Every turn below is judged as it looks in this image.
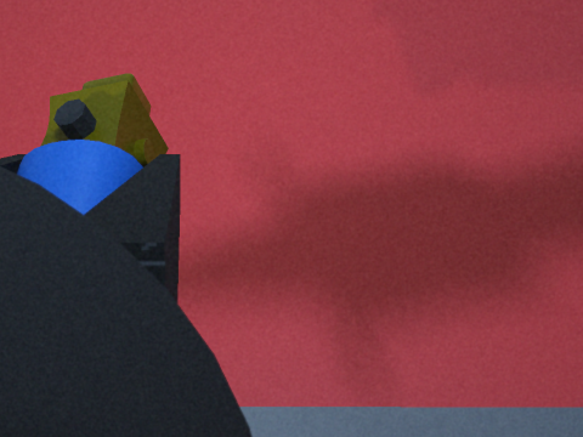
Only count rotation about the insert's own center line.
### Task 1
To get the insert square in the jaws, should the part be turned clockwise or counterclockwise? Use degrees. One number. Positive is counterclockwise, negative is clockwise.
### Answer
-16

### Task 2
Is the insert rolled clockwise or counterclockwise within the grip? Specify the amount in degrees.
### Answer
16° counterclockwise
